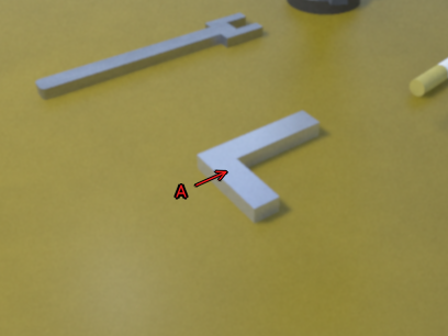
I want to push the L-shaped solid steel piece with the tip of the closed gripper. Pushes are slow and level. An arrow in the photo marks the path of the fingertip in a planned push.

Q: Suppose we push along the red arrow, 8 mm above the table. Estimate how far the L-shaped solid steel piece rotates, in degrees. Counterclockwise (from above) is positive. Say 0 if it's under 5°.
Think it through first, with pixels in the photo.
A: The push goes from [196, 185] to [225, 172].
In the photo, it goes mostly right.
The center of mass is at [255, 159].
The push's line passes through the center of mass.
Pushing right, through the center of mass, slides it with almost no turn.
Answer: 0
